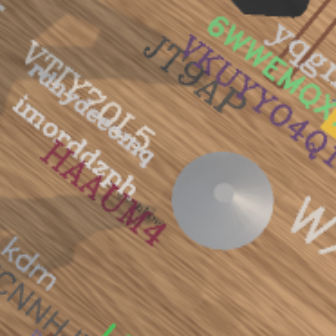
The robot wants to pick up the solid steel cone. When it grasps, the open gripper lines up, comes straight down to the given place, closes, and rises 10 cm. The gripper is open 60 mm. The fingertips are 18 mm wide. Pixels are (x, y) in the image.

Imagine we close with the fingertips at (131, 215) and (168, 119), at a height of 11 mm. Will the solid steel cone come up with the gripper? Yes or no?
No
